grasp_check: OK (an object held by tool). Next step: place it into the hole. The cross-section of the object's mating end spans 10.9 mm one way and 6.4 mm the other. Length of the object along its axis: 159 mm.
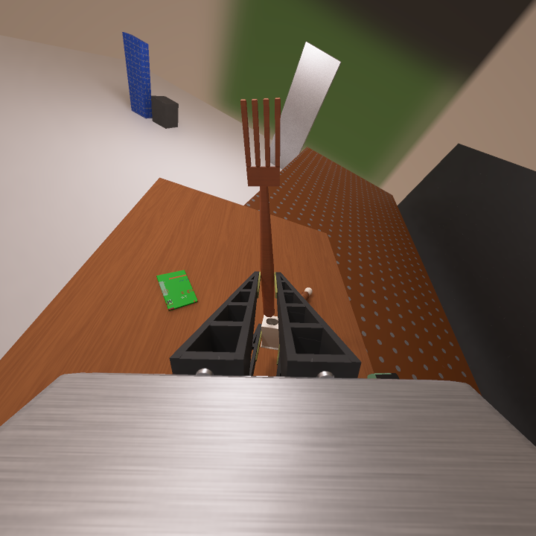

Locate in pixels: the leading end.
[269, 315]

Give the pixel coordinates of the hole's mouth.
[272, 321]

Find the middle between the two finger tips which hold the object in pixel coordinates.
[267, 274]

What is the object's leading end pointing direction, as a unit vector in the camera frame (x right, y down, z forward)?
[0.03, 0.78, 0.62]

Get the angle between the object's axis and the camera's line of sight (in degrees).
37

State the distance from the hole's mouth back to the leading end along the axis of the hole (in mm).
8

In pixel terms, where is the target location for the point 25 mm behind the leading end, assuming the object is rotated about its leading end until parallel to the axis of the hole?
[269, 298]

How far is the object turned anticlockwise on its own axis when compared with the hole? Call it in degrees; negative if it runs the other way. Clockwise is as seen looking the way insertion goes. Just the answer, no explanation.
3

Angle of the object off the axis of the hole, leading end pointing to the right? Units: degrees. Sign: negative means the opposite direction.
1

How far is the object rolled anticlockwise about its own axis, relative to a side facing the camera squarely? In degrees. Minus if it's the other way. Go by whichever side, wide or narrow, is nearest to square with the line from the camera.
-9
